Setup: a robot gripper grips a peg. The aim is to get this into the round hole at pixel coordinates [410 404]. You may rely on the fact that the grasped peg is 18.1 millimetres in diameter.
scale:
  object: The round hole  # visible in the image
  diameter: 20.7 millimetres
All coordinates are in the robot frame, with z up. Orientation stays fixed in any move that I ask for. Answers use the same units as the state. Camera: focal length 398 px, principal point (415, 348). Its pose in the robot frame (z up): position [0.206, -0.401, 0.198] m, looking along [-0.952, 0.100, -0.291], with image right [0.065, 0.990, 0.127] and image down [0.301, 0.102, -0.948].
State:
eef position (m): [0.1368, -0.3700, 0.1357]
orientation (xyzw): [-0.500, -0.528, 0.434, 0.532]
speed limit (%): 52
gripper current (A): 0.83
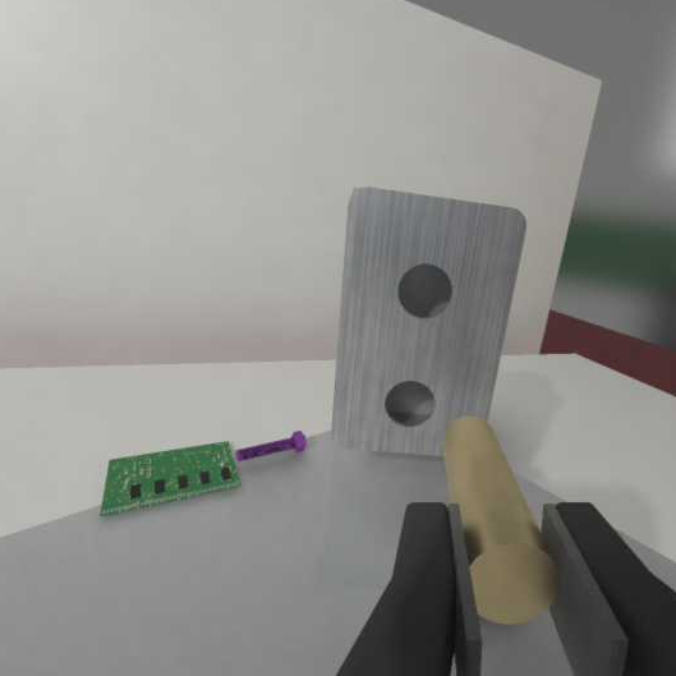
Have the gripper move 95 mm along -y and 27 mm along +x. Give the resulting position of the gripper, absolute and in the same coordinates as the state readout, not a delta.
[0.1638, -0.4650, 0.1357]
